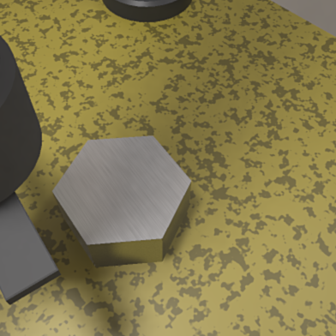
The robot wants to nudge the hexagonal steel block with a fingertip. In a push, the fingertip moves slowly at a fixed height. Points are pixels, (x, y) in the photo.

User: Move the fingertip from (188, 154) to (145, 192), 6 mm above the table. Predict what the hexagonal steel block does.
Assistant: It slides along with almost no turn.
